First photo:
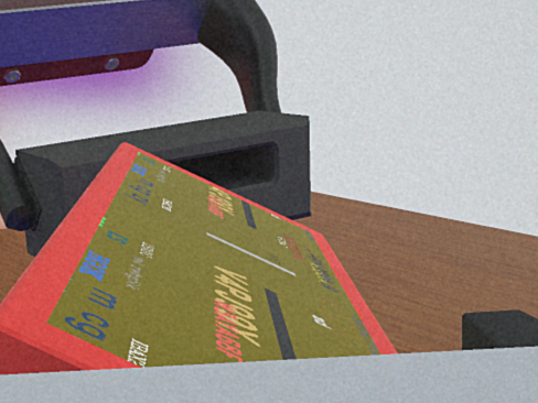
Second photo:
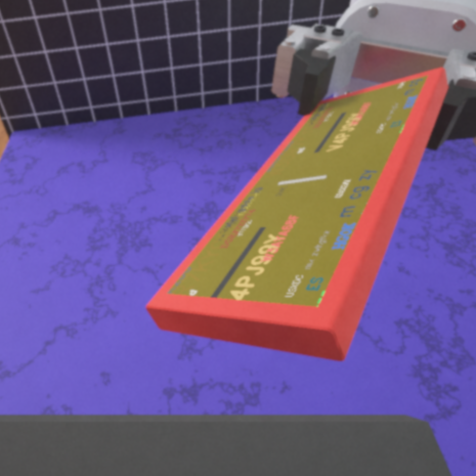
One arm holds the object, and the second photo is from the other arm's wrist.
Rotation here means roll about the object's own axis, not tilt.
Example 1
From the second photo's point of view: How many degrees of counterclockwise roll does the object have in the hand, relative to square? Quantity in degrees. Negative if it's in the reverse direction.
30
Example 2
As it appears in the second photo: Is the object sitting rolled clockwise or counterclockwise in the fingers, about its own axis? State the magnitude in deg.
30 deg counterclockwise
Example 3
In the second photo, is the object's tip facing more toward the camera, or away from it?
toward
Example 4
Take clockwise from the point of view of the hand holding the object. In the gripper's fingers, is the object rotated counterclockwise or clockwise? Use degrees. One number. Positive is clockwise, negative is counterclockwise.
30
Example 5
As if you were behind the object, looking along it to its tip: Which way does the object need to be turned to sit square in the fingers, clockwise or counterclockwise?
counterclockwise
